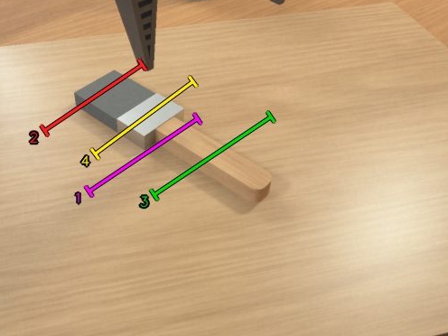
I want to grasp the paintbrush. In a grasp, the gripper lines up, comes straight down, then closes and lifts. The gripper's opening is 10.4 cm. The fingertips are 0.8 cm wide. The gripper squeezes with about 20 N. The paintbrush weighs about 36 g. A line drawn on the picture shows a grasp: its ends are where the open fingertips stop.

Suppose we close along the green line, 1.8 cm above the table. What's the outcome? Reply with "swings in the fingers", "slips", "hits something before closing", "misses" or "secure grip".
misses
